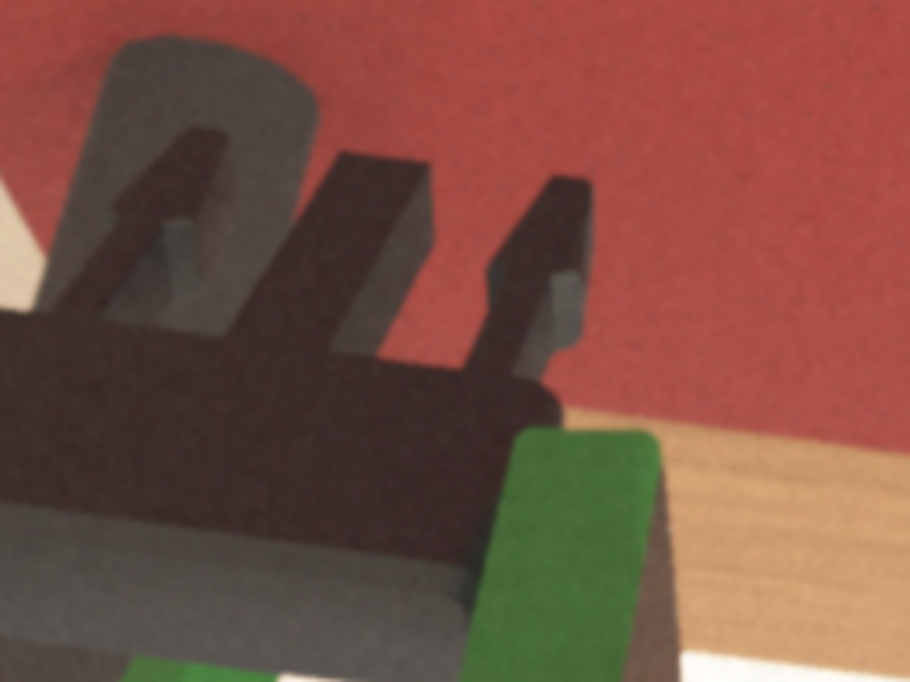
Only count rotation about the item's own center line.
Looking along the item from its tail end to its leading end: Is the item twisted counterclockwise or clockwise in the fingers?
clockwise
